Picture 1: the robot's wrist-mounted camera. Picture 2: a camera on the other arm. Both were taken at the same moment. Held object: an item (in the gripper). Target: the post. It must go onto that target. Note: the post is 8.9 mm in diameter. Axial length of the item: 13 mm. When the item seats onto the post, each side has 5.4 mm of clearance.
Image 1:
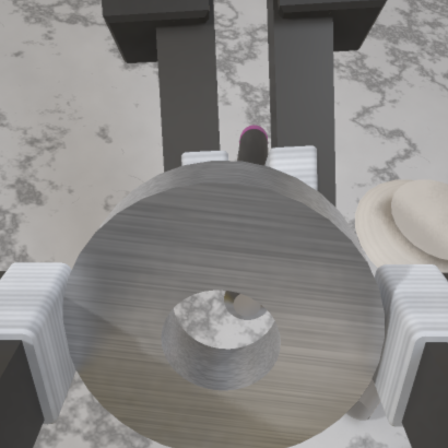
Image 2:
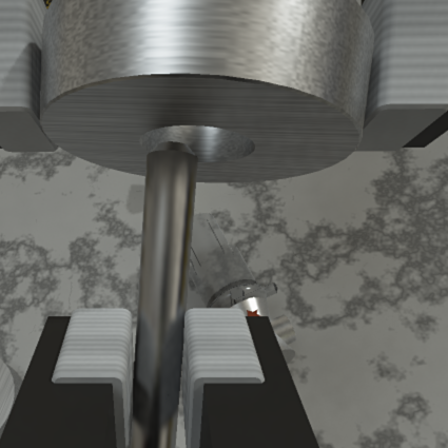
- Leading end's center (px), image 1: [225, 305]
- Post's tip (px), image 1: [247, 304]
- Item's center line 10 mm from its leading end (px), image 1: [221, 333]
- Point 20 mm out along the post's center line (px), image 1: [244, 367]
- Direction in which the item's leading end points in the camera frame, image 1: [0.07, -0.54, 0.84]
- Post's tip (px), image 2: [173, 146]
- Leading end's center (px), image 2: [196, 146]
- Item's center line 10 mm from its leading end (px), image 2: [202, 82]
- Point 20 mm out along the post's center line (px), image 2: [182, 15]
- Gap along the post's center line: 0.3 mm
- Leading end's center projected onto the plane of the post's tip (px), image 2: [196, 147]
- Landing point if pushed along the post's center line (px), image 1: [225, 304]
